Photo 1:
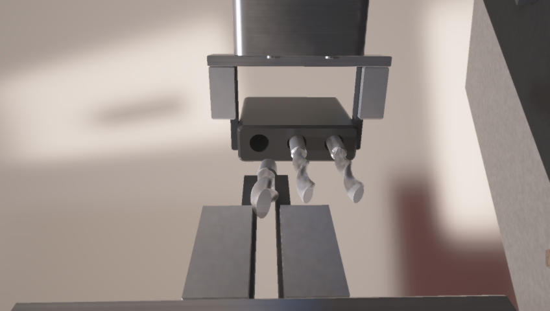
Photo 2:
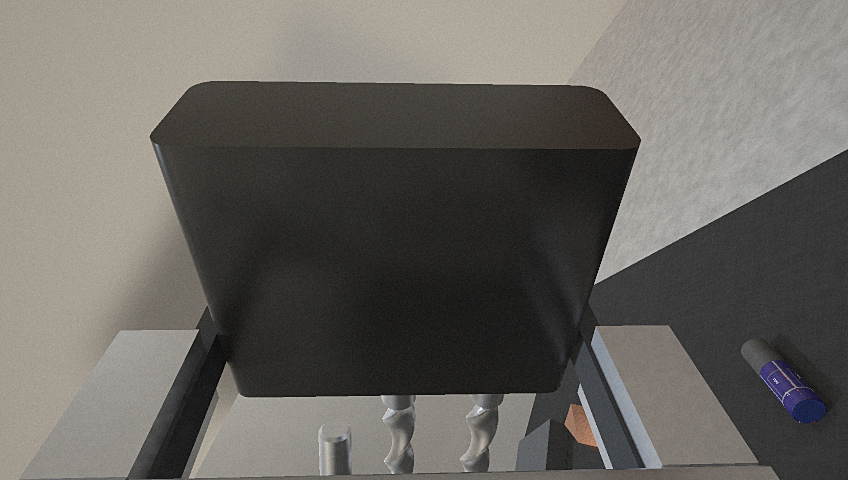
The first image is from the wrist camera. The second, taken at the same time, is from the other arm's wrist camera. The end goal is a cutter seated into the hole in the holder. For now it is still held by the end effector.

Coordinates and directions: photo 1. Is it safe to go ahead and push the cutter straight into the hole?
No. Tilt the cutter's back end 20 deg further from the camera, pivoting on its leading end. Shift the cutter 5.3 mm to the left. Then guide it straight in.

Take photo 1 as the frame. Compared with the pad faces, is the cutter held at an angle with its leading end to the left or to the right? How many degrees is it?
right, 1 deg

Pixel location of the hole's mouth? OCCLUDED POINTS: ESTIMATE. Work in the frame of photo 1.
(259, 143)

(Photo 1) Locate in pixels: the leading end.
(268, 166)

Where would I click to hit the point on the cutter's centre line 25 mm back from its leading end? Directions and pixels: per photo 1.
(267, 174)

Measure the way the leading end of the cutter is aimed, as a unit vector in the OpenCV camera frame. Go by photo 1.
[0.00, -0.10, 0.99]

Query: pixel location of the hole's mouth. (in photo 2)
(302, 360)

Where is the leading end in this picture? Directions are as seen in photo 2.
(335, 428)

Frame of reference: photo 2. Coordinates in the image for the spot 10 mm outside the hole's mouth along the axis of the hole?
(307, 384)

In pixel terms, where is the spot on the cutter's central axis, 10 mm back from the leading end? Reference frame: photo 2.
(335, 457)

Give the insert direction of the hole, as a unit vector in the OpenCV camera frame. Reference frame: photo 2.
[0.03, -0.78, -0.63]

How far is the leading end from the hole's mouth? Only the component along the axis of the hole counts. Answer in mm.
31.1 mm

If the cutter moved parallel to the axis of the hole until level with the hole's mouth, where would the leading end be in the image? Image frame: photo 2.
(324, 359)

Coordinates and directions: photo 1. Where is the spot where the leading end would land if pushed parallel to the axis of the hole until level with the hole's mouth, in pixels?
(267, 143)
